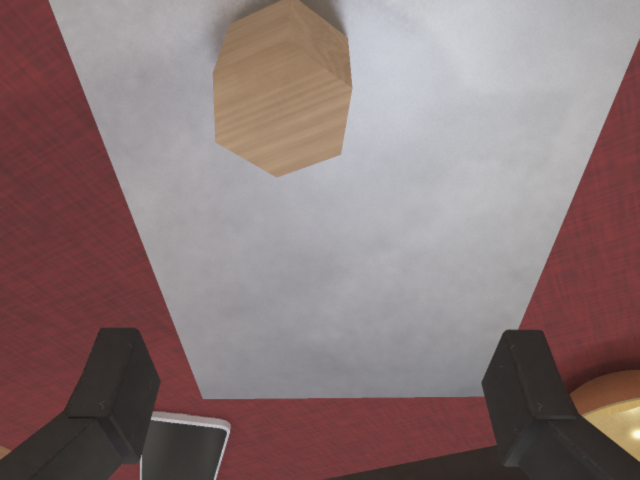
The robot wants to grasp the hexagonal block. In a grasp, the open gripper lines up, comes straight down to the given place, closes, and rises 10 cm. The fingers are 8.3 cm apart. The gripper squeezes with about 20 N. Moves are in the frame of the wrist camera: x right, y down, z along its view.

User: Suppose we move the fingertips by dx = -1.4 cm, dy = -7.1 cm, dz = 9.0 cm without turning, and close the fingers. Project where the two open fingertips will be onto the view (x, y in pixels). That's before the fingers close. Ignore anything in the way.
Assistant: (189, 139) and (384, 140)

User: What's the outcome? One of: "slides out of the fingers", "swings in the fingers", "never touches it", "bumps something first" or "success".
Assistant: slides out of the fingers

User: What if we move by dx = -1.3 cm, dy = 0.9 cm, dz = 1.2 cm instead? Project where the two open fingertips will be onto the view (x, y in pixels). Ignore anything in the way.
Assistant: (117, 378) and (427, 380)

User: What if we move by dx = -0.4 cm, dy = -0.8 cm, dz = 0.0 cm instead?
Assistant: (134, 324) and (473, 326)
